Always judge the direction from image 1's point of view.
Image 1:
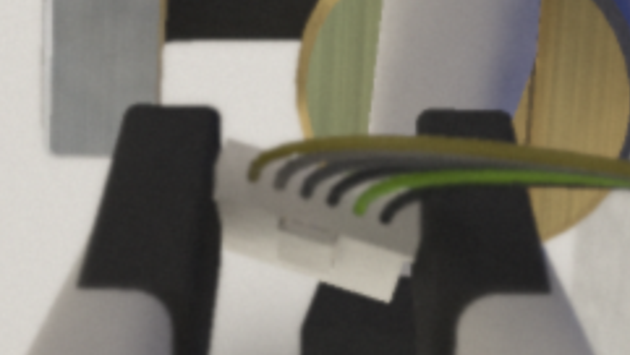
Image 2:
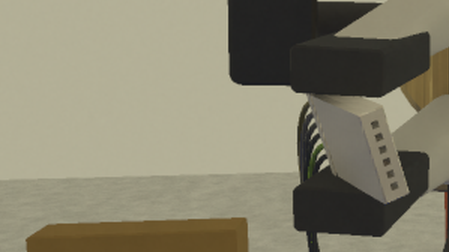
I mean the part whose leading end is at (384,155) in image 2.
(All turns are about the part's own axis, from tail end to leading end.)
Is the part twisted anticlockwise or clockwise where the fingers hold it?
clockwise
